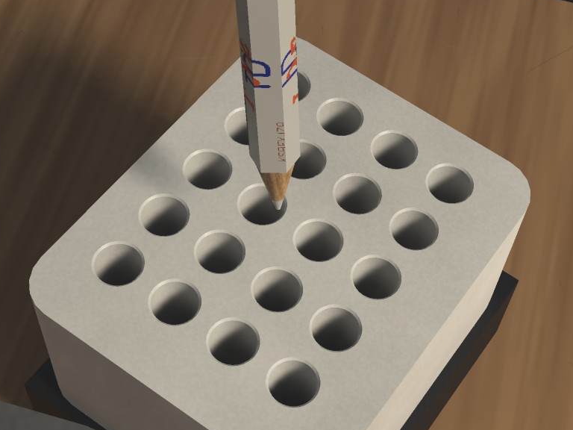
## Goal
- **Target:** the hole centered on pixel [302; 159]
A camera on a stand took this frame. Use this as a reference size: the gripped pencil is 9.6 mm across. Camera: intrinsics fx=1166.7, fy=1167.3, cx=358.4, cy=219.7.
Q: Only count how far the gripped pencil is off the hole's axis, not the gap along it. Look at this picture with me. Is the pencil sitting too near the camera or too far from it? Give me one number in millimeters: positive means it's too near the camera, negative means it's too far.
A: +25.7 mm
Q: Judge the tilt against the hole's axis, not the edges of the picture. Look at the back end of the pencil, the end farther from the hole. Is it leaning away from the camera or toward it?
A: Away
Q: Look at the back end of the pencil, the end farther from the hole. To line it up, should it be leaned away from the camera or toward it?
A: Toward it
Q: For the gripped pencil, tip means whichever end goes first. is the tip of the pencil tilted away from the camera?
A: no
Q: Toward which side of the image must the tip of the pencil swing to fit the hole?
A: Left
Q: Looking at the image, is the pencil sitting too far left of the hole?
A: Yes
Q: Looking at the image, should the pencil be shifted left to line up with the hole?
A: No
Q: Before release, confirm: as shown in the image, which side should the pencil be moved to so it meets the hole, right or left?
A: Right
